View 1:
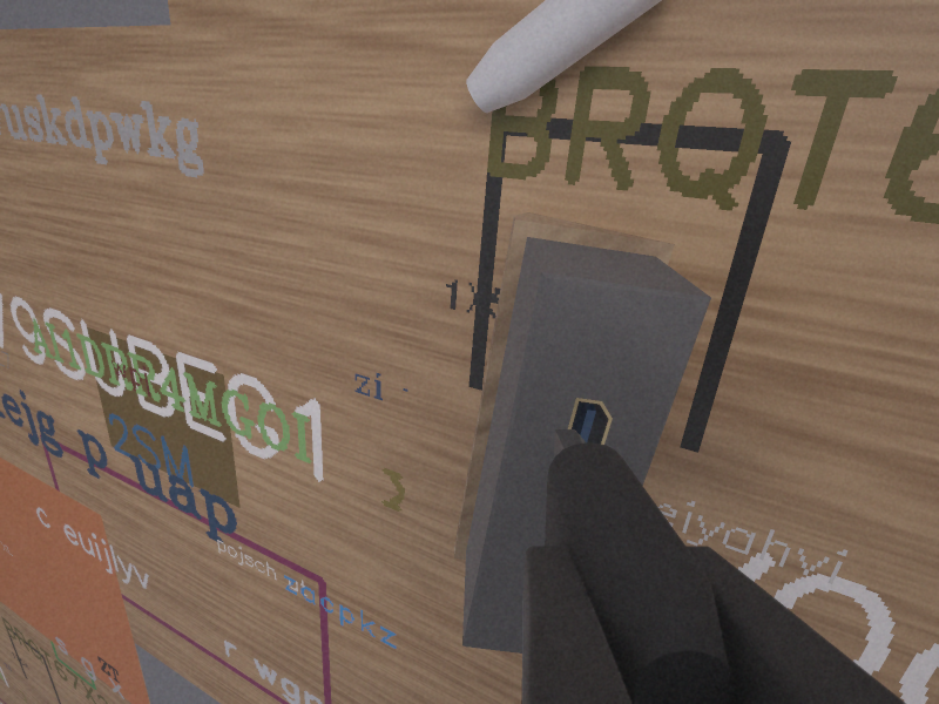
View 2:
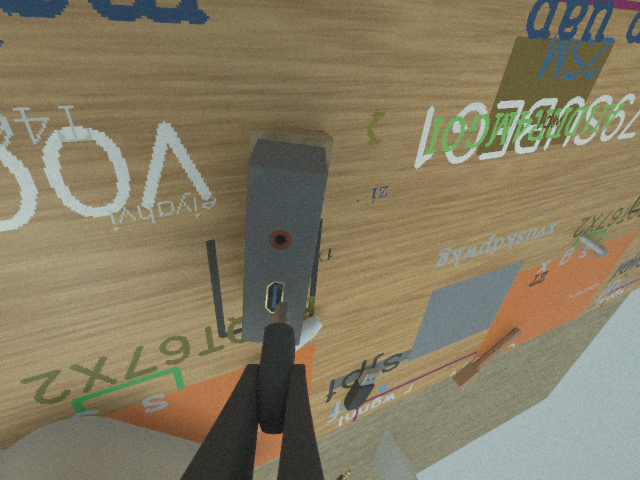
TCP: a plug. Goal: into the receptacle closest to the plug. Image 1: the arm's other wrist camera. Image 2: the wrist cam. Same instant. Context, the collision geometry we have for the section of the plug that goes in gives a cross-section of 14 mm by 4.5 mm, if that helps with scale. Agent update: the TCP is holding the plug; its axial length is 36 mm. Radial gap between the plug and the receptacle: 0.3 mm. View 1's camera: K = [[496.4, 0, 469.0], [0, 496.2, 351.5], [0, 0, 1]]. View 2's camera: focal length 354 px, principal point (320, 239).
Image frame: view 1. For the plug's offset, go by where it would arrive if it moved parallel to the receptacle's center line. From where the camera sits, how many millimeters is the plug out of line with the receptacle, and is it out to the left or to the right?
3 mm, to the left

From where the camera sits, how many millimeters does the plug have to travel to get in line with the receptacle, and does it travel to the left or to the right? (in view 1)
3 mm, to the right

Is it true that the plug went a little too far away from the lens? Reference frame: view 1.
No

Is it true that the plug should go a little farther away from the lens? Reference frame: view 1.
Yes

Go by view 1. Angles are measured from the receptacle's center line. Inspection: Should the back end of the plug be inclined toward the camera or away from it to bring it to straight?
The back end should be inclined 10° away from the camera.

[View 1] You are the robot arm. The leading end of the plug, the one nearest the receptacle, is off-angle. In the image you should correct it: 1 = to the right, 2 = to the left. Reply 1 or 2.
1

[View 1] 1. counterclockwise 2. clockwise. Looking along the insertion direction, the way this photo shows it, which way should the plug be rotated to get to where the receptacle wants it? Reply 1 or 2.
2

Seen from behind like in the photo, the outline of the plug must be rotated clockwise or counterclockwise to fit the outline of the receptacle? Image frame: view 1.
clockwise
